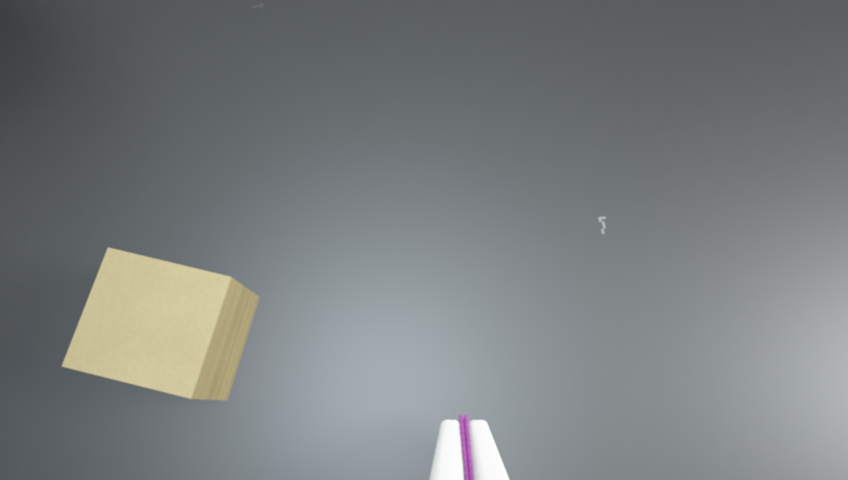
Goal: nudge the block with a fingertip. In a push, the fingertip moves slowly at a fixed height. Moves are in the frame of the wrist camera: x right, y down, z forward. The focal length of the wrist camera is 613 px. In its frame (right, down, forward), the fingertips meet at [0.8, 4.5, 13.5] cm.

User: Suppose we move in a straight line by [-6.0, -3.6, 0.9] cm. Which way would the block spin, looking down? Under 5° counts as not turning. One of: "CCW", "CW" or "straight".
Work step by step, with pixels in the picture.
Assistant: The push goes from [461, 444] to [206, 278].
In the picture, it goes mostly left.
The center of mass is at [170, 328]. Projected to the push's height, it's at [180, 331].
The push's line passes above the center of mass.
Pushing left, above the center of mass, turns it counterclockwise.
Answer: CCW
